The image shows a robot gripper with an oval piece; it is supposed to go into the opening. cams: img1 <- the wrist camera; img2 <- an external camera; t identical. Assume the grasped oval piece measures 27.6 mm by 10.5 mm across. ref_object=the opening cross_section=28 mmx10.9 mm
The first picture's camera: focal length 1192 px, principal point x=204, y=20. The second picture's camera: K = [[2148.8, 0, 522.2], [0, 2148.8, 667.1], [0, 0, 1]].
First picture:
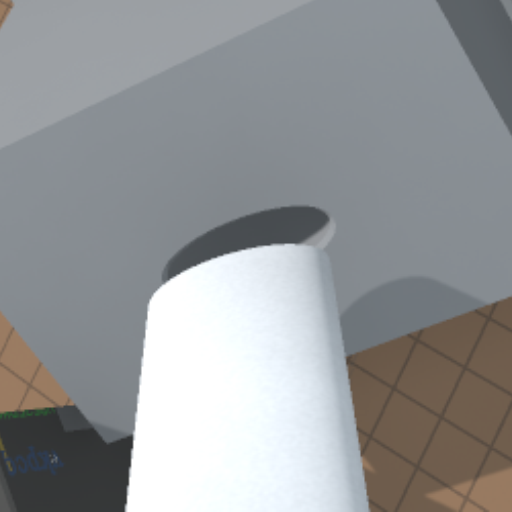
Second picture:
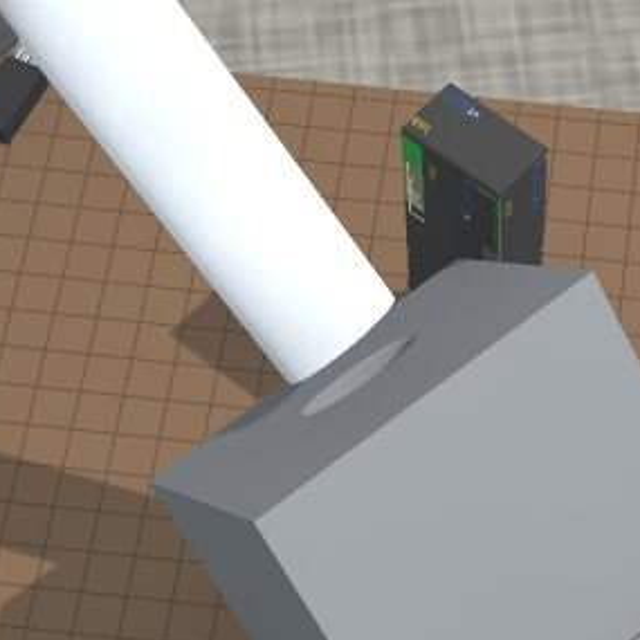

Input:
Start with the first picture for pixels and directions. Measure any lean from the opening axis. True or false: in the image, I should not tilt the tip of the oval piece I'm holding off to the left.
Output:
True

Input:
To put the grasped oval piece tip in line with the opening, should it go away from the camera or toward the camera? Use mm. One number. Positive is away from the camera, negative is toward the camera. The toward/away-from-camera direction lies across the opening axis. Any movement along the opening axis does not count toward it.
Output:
0.7

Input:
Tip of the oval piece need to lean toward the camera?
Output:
Yes

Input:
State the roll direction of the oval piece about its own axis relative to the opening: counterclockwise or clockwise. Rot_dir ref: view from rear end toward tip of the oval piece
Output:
Clockwise

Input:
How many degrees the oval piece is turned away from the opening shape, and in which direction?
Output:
11° clockwise

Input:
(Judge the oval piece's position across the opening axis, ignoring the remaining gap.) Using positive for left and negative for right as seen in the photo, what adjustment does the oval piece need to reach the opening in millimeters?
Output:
-0.6 mm
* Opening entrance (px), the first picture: x=246, y=252
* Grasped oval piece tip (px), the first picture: x=238, y=284
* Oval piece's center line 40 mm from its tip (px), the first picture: x=241, y=474
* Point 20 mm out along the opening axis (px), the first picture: x=235, y=344
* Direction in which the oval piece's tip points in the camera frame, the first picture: [0.02, -0.33, 0.94]
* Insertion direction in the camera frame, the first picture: [0.11, -0.45, 0.89]
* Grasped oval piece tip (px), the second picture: x=341, y=340
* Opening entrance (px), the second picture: x=359, y=374
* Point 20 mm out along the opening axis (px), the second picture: x=311, y=291
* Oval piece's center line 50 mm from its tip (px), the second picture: x=192, y=143
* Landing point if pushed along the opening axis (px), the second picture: x=361, y=374
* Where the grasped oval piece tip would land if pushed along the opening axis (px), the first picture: x=243, y=248
